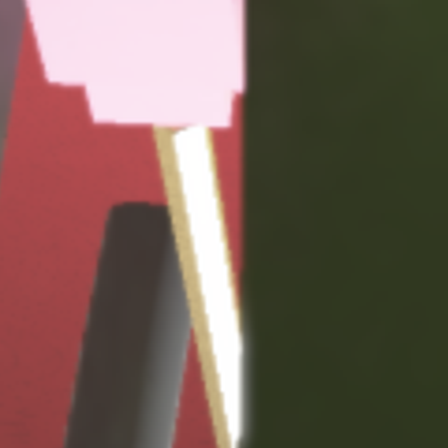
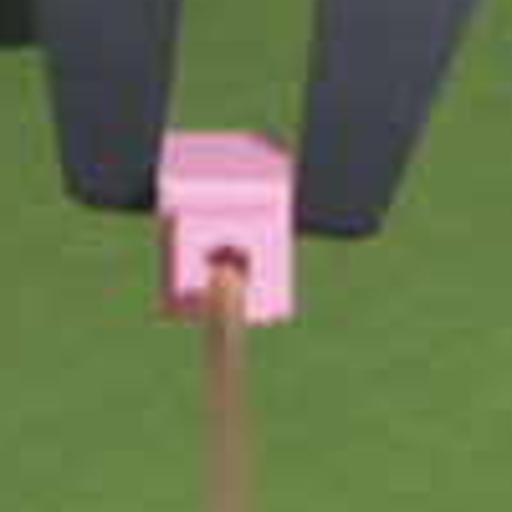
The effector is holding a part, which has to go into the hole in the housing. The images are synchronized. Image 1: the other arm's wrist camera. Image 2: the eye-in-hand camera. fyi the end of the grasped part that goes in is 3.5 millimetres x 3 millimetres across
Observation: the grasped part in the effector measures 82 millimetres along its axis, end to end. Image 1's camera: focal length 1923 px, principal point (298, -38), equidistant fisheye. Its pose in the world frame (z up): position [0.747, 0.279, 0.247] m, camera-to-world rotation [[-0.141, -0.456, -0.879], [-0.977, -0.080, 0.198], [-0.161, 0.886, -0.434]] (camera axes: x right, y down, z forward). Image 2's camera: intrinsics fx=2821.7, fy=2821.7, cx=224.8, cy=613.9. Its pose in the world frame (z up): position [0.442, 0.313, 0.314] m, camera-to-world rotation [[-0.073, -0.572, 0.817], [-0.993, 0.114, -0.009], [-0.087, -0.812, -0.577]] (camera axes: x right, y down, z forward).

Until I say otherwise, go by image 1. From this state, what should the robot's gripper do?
It's lined up and straight, so slide it straight in.
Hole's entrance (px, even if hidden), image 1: (170, 64)
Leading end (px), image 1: (178, 109)
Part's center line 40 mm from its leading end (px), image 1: (231, 402)
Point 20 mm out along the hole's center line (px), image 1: (202, 240)
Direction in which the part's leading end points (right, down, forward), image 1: [-0.05, -0.63, -0.77]
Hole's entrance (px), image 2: (225, 269)
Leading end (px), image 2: (225, 285)
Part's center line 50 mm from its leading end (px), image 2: (225, 503)
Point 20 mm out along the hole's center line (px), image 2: (226, 342)
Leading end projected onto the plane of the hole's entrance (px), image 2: (225, 269)
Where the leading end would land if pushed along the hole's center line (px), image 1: (170, 64)
